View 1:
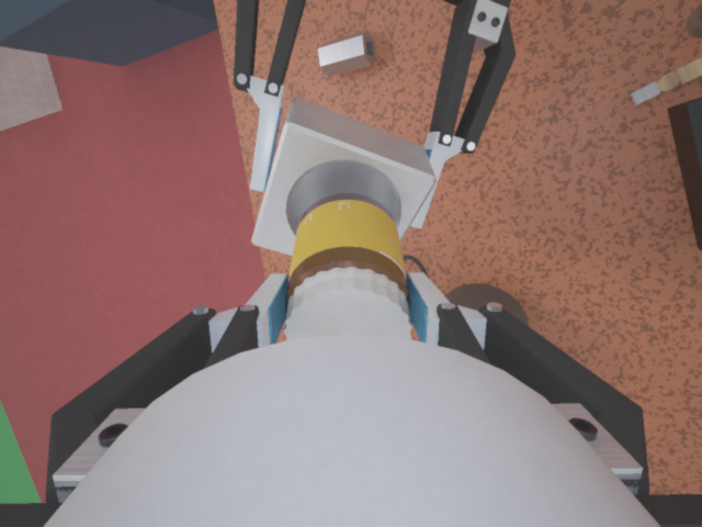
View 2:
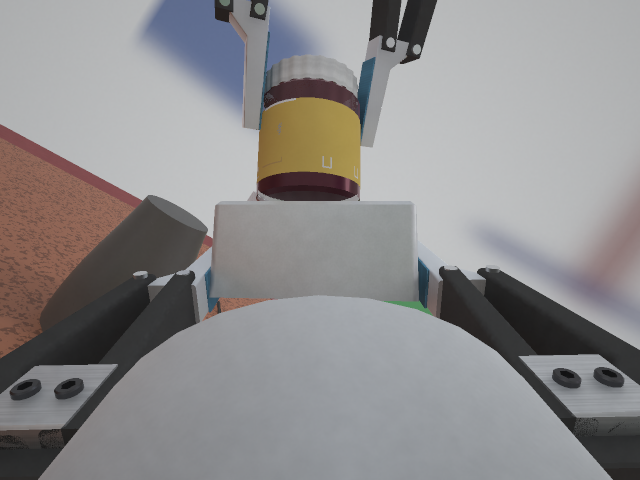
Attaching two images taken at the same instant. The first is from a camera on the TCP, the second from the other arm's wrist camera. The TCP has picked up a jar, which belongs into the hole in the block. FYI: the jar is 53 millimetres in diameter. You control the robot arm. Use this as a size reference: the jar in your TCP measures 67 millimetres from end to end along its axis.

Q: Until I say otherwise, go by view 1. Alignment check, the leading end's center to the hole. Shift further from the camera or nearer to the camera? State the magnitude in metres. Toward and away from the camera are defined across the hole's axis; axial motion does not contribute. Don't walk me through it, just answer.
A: Nearer, 0.008 m
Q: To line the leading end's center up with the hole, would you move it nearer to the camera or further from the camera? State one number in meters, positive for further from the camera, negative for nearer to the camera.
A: -0.008
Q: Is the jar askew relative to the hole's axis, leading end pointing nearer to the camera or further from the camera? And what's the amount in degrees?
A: 0.0°
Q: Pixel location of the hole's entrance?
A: (343, 213)
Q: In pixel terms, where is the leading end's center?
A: (347, 235)
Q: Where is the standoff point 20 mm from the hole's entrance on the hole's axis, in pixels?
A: (343, 235)
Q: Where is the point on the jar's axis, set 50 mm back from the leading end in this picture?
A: (347, 304)
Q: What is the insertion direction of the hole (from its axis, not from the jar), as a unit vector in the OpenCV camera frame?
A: [-0.01, -0.65, 0.76]
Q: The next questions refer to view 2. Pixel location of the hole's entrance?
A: (315, 220)
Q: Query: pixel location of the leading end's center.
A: (308, 205)
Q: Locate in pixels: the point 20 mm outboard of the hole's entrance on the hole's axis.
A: (316, 180)
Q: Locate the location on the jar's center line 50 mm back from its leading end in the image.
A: (310, 114)
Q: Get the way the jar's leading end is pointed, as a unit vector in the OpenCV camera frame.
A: [-0.02, 0.99, -0.16]
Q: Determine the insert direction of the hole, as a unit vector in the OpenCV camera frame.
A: [-0.02, 0.99, -0.16]
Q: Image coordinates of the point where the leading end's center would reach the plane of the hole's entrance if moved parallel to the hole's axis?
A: (307, 222)
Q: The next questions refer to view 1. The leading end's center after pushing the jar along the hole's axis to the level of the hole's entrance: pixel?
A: (347, 225)
